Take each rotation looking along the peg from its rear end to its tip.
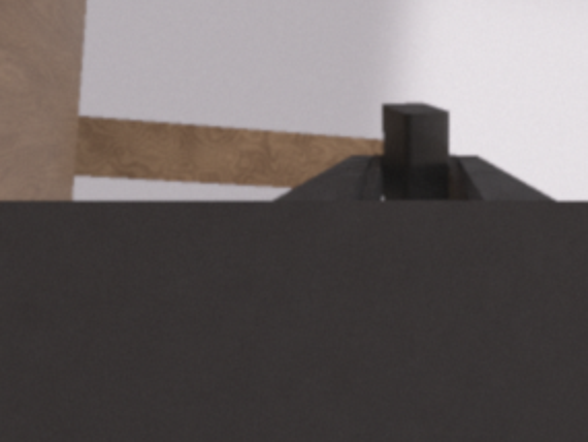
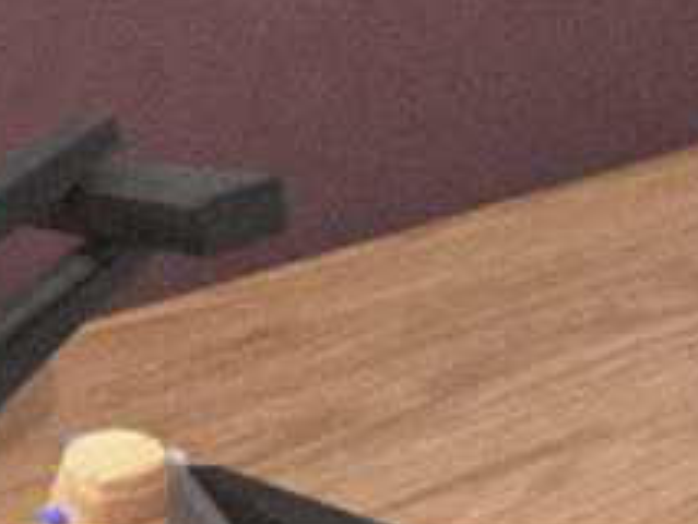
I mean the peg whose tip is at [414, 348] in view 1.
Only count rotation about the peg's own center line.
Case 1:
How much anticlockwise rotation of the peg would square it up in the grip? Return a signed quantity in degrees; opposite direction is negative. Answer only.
-17.7
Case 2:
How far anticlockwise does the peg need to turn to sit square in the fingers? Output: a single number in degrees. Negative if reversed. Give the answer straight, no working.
-17.7
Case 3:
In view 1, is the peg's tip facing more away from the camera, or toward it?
away
